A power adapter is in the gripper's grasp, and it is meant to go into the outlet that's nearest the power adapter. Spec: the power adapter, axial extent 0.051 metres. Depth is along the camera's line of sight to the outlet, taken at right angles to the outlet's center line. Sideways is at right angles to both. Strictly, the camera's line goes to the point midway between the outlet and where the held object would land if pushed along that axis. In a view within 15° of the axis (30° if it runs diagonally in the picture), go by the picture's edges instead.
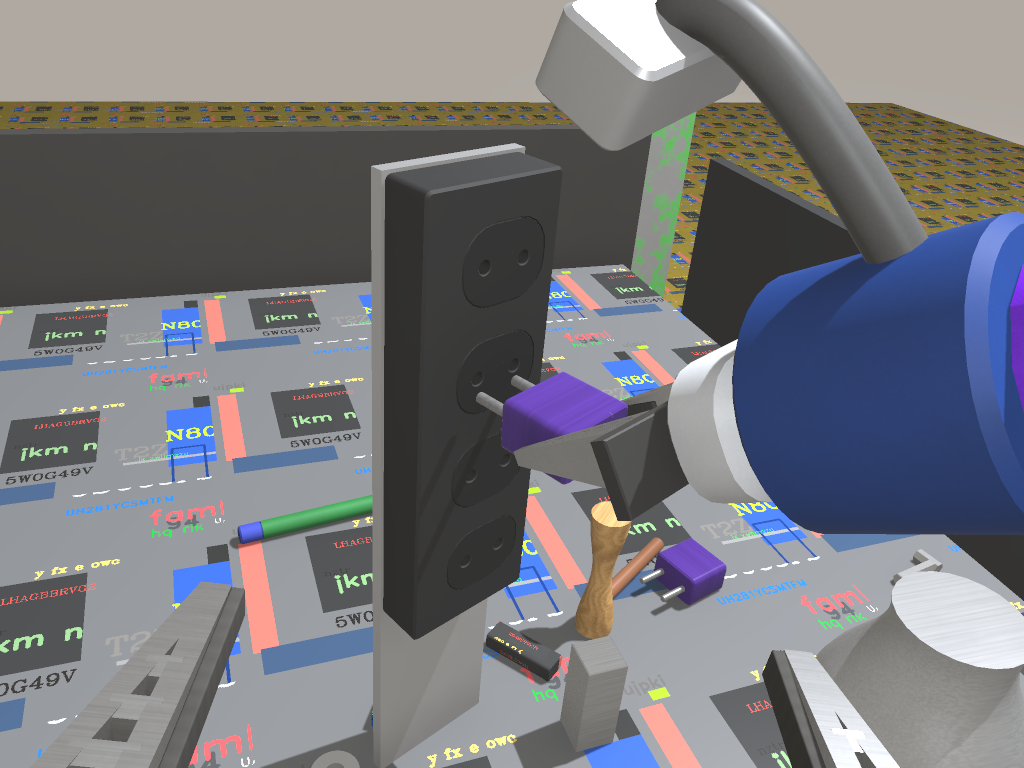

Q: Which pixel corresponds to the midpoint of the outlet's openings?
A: (496, 372)
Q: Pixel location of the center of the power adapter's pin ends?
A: (496, 388)
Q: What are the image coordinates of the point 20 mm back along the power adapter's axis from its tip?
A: (534, 409)
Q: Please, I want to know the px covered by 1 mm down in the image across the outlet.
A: 2.6
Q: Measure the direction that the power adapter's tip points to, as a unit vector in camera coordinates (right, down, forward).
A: [-0.71, -0.39, 0.58]
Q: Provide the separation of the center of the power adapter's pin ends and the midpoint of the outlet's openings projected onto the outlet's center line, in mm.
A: 2.2
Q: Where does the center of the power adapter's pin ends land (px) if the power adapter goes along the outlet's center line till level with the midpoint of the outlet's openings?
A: (492, 385)
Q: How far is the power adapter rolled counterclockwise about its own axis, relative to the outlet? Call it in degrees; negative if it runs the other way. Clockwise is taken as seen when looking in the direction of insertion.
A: 2
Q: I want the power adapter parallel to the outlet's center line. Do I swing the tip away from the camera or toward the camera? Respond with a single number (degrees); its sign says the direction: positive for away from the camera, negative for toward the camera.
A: 2
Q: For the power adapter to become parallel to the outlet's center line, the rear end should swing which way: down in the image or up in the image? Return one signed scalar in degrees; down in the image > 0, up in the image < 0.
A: 2
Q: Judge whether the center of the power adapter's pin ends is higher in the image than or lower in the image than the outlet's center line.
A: lower
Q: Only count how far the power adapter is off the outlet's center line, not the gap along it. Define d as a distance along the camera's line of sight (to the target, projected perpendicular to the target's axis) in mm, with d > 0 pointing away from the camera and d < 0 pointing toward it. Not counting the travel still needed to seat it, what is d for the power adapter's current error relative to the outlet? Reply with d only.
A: 2.5
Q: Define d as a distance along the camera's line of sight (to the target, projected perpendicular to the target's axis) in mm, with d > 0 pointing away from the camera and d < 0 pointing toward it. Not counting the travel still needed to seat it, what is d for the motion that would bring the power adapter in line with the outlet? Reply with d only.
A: -2.5
